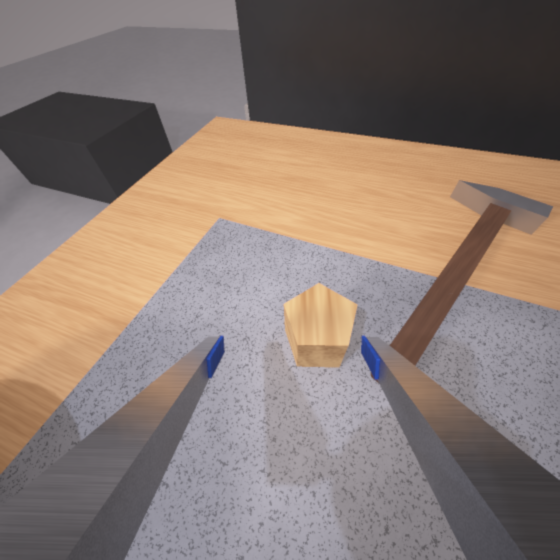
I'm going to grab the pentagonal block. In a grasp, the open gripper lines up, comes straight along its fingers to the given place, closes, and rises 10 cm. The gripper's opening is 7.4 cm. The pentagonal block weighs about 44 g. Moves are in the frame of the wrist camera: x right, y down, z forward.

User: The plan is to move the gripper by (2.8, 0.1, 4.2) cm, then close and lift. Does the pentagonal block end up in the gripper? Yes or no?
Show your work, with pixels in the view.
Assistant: Open fingertips: (276, 330) and (382, 330)
Their height above the table: 3.1 cm
Way in: clear.
The fingers overlap it by 1.8 cm from their tips.
Width at the pads: 4.2 cm
Once gripped, the pads press on it about 20° from head-on.
Weight: about 44 g
Center of mass: (318, 328)
The pads can hold that.
Answer: Yes
